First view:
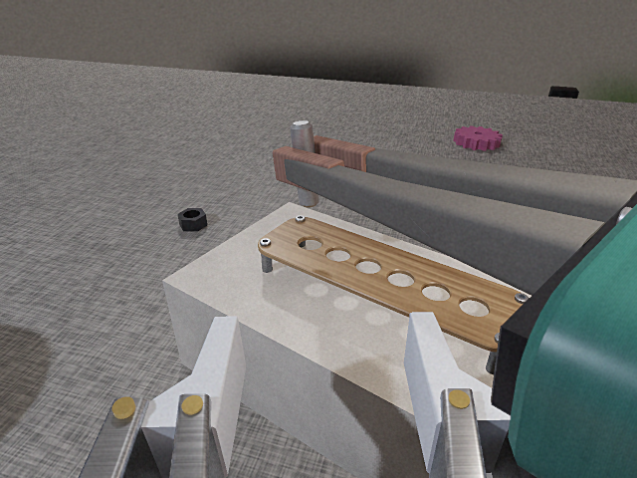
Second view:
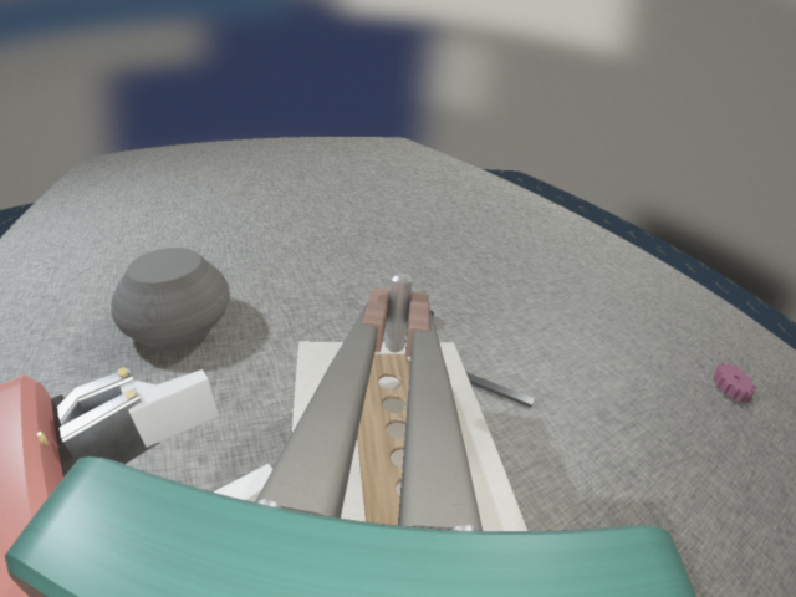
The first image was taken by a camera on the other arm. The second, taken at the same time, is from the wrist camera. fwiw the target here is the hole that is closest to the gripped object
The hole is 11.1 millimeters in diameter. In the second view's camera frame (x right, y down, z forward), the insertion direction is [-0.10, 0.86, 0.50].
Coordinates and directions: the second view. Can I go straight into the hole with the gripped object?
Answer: Not yet. Tilt the gripped object's rear end 6° towards the camera, pivoting on its tip. Then push it straight in.
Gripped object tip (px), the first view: (309, 204)
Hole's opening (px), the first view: (310, 242)
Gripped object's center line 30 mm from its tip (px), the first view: (302, 137)
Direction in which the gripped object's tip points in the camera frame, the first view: [0.09, 0.87, 0.48]
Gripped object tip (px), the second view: (394, 349)
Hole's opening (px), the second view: (390, 381)
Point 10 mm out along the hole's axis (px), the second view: (392, 365)
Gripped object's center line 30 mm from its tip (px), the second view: (400, 288)
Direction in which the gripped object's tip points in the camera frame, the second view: [-0.09, 0.91, 0.40]
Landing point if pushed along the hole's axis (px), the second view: (390, 380)
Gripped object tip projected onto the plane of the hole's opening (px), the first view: (309, 242)

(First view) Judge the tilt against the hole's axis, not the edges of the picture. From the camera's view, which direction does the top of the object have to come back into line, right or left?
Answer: Right

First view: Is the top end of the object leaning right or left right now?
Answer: Left
